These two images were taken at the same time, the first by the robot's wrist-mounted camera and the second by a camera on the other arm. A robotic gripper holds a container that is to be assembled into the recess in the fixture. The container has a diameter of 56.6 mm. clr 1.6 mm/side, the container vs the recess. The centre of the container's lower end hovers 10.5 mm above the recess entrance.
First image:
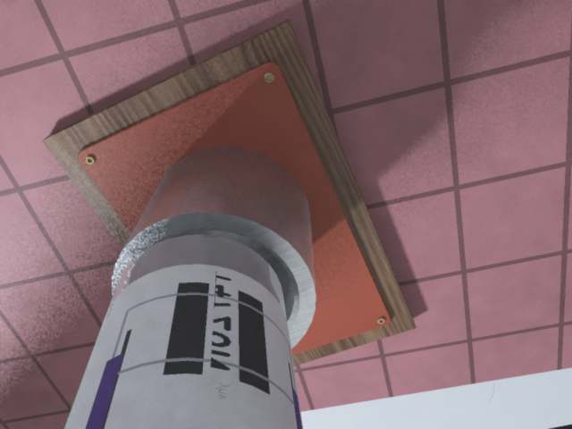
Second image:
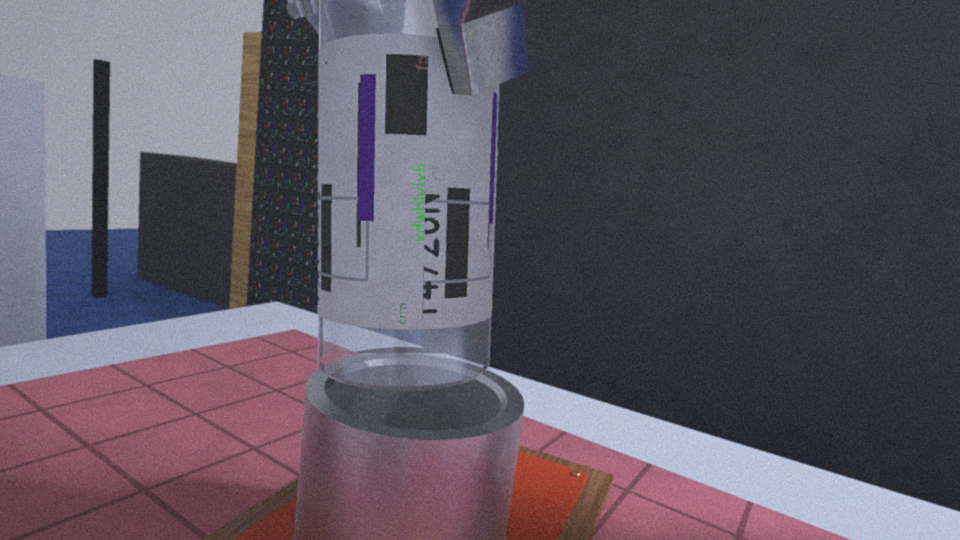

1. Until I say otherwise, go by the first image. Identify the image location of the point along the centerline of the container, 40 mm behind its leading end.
[192, 395]
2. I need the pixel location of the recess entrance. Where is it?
[214, 300]
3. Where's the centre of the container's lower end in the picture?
[201, 302]
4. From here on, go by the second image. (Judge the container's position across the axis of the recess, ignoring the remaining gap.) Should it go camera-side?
No.
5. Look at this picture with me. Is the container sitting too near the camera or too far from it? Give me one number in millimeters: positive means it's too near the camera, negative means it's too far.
+7 mm
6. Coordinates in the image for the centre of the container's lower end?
[405, 365]
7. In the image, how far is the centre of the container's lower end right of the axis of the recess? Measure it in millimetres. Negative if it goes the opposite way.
-5
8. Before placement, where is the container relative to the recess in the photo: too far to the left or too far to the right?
It's too far to the left.
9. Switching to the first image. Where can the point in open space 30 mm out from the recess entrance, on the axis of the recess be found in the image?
[201, 362]
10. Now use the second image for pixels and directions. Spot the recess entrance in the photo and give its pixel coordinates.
[417, 388]
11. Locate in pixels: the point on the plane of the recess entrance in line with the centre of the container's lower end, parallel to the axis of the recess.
[402, 395]
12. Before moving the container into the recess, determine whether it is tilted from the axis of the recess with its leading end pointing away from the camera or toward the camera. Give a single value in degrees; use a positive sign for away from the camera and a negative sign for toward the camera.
-4
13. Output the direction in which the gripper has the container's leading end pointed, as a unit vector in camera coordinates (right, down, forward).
[-0.03, 0.99, 0.10]
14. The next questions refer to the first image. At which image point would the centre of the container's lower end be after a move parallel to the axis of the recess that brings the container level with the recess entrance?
[206, 283]
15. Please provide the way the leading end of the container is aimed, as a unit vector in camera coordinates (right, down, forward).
[-0.10, -0.47, 0.87]
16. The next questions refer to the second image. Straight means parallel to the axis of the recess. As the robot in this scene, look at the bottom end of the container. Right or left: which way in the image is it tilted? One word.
right
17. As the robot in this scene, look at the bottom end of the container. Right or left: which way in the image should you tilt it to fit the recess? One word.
left
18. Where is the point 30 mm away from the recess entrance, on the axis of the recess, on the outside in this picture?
[426, 306]
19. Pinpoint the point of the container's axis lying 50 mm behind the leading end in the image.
[408, 216]
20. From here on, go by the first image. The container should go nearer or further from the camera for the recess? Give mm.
Further, 7 mm.
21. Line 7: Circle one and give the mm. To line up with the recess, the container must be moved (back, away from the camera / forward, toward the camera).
Back, away from the camera, 7 mm
